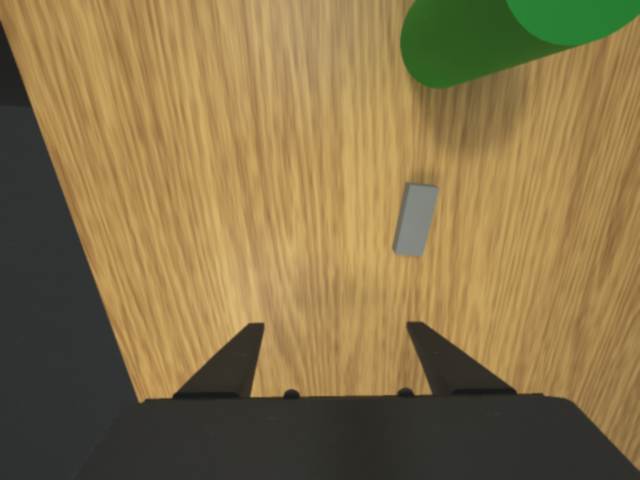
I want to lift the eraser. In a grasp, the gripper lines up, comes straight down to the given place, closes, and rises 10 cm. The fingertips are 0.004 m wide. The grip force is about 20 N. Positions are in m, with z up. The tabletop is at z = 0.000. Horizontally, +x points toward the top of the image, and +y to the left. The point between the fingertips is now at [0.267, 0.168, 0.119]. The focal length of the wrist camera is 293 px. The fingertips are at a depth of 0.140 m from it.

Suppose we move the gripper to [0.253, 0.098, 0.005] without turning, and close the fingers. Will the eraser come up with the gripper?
No.

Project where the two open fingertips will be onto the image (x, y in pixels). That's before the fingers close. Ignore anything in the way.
[368, 255] and [446, 255]

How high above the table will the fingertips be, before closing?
0.005 m

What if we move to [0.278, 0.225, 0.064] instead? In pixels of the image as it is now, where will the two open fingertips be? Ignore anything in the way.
[187, 258] and [294, 258]

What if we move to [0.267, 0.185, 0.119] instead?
[229, 326] and [371, 324]
